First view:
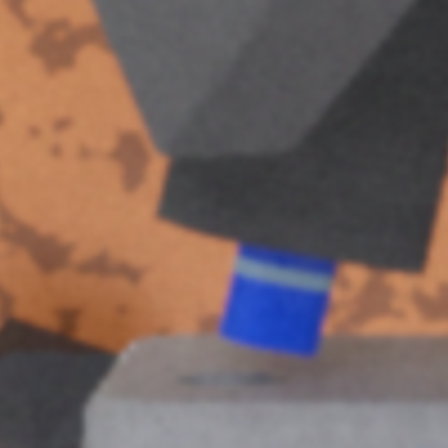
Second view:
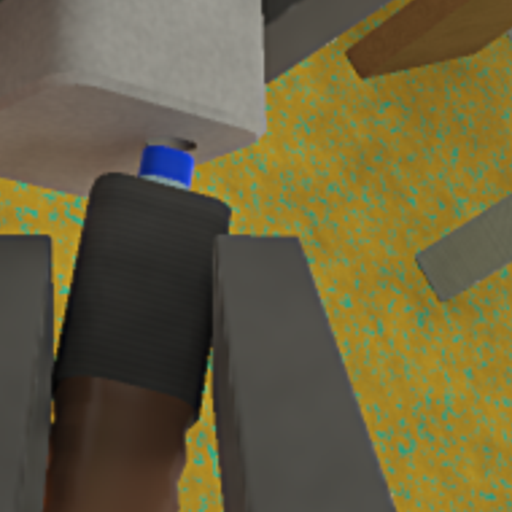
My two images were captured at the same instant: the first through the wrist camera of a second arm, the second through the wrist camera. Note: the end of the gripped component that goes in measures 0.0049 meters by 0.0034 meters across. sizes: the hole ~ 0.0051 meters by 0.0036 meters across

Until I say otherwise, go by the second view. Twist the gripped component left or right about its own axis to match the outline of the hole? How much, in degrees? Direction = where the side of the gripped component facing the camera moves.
Right, 26 deg

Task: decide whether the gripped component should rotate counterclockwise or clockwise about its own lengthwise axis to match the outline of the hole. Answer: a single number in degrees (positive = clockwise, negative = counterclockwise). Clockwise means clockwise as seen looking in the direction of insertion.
26

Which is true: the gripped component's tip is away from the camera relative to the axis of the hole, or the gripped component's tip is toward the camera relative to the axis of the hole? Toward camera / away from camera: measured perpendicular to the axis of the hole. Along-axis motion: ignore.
Toward

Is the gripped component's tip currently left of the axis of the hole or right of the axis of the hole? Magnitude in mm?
Left, 0.3 mm

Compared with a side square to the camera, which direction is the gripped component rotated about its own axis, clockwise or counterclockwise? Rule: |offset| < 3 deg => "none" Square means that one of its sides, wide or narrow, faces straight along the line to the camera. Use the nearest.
Clockwise

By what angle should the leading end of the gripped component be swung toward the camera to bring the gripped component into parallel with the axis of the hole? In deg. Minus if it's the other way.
8

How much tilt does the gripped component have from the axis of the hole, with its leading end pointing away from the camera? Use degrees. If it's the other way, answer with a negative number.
8

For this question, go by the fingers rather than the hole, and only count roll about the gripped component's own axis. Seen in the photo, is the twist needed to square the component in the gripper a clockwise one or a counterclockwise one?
It's a counterclockwise twist.

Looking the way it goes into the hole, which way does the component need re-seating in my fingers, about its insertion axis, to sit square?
Counterclockwise

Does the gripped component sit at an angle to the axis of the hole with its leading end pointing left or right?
Right

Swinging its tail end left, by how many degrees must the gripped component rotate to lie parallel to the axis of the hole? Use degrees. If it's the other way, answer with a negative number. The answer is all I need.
-10
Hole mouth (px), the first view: (233, 379)
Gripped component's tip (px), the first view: (267, 344)
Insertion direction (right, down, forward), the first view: [0.00, 1.00, -0.03]
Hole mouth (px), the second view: (171, 144)
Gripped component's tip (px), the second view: (168, 155)
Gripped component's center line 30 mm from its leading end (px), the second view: (108, 487)
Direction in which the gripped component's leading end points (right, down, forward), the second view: [0.18, -0.80, 0.57]
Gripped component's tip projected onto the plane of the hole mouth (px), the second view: (168, 136)
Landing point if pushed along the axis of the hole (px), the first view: (267, 384)

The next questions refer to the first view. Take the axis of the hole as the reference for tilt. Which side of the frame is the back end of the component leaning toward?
Right

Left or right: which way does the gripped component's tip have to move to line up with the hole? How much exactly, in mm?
Left, 1.6 mm

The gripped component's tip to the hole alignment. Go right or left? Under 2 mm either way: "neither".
neither
